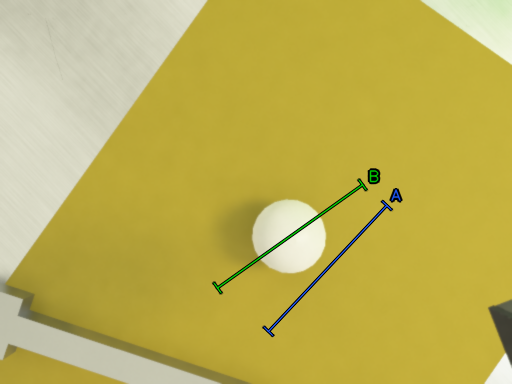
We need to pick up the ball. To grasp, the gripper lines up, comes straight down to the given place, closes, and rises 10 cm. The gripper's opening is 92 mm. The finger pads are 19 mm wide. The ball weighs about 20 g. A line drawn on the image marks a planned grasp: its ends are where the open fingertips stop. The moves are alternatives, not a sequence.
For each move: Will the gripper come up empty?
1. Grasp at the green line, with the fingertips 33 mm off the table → Yes.
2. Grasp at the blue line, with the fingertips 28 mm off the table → Yes.
